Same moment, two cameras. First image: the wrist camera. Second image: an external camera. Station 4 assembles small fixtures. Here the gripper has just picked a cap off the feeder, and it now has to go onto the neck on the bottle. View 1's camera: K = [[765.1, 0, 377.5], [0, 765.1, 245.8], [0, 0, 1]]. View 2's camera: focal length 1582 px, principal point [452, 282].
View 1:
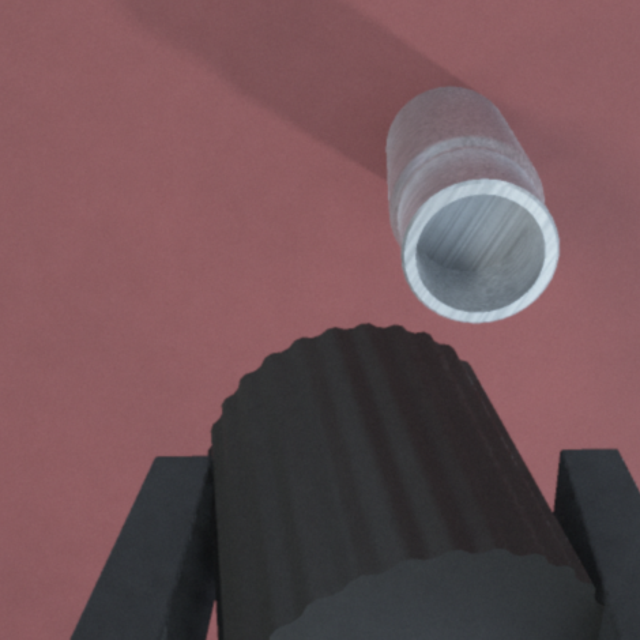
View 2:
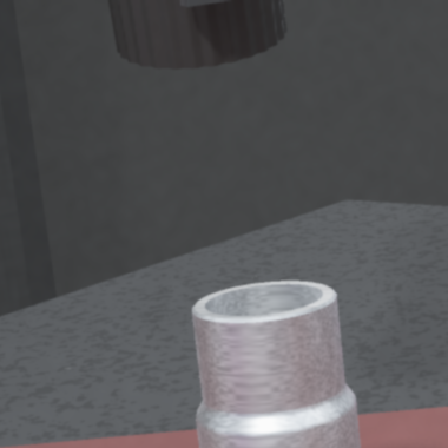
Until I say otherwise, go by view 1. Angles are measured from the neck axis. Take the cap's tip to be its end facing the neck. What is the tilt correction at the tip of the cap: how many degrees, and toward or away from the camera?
6° away from the camera
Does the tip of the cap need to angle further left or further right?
Further right
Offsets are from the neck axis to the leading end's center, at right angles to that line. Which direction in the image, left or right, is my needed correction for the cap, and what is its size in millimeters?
Right, 21.5 mm
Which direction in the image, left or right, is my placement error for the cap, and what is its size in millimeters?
Left, 21.5 mm
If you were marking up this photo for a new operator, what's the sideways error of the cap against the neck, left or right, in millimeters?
Left, 21.5 mm
